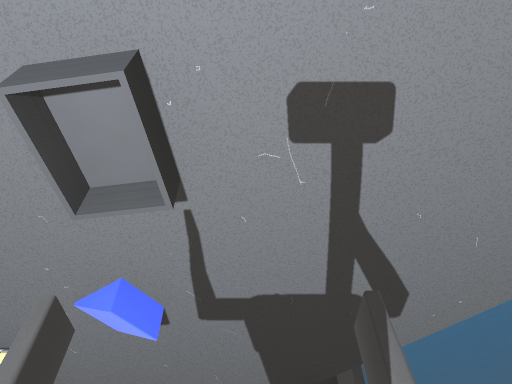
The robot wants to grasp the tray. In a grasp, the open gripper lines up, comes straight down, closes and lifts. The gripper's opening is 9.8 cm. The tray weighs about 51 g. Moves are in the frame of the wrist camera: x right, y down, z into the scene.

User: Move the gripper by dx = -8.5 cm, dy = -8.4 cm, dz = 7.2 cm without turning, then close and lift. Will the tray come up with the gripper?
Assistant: No.
